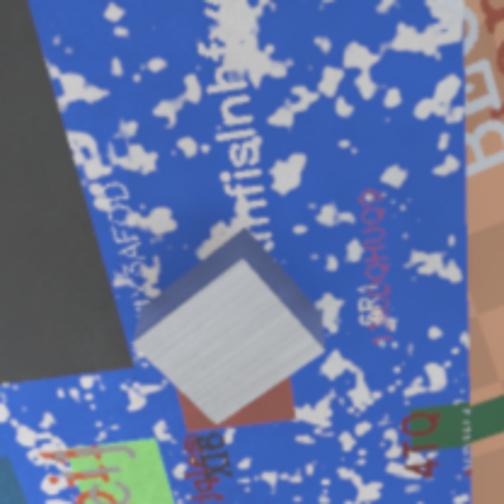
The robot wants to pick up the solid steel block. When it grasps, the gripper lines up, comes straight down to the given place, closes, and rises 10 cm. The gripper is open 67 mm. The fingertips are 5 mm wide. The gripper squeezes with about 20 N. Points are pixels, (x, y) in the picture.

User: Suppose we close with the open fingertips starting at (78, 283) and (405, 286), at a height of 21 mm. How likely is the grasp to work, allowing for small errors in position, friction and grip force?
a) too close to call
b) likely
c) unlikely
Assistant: c
